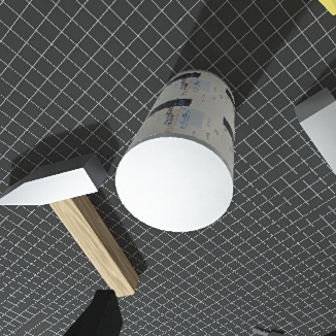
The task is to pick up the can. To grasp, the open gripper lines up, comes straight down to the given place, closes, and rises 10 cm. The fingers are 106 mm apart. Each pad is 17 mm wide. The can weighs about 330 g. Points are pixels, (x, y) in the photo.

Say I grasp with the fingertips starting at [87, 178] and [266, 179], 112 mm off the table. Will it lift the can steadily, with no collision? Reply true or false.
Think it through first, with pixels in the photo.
Way in: clear.
The fingers overlap it by 10 mm from their tips.
Width at the pads: 65 mm
Once gripped, the pads press on it head-on.
Weight: about 330 g
Center of mass: [189, 137], 1 mm horizontally from the middle of where it's gripped
The pads can hold that.
Answer: true
